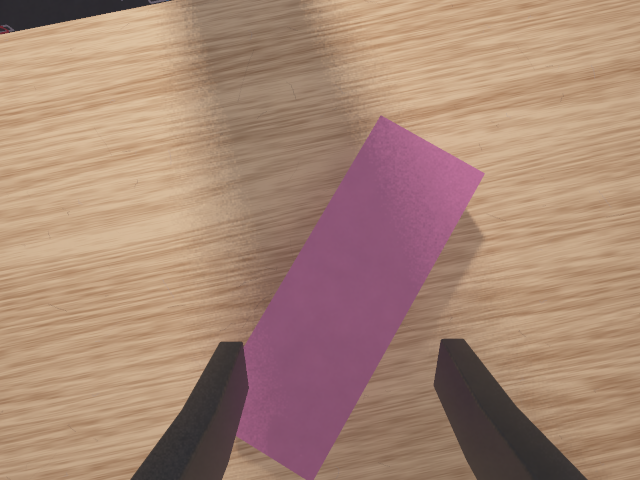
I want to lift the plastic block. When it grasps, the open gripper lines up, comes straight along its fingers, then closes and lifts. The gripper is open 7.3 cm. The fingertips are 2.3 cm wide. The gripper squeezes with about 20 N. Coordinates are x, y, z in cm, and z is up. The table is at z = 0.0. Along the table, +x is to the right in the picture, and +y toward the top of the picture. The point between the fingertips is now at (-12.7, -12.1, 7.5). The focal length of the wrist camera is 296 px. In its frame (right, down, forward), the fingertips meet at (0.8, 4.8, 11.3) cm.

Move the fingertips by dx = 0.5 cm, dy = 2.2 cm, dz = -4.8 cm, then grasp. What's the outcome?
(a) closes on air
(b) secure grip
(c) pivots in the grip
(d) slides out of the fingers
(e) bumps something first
e

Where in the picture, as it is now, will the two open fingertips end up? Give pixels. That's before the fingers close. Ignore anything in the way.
(277, 294) and (410, 292)

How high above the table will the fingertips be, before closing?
2.7 cm

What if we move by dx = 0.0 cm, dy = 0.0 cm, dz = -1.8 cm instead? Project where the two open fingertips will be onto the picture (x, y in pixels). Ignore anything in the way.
(256, 351) and (420, 349)

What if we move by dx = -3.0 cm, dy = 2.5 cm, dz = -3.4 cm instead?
(204, 290) and (349, 288)

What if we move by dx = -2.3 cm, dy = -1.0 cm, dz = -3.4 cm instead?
(215, 362) and (363, 360)

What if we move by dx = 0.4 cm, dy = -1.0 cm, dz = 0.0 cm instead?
(255, 392) and (447, 389)

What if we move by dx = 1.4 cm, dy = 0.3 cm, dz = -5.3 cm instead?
(295, 326) and (425, 324)

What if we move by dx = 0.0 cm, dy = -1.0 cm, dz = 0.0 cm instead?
(245, 392) and (437, 389)

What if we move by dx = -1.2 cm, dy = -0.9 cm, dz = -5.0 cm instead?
(247, 350) and (379, 348)

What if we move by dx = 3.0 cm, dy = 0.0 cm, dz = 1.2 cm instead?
(325, 379) and (540, 376)
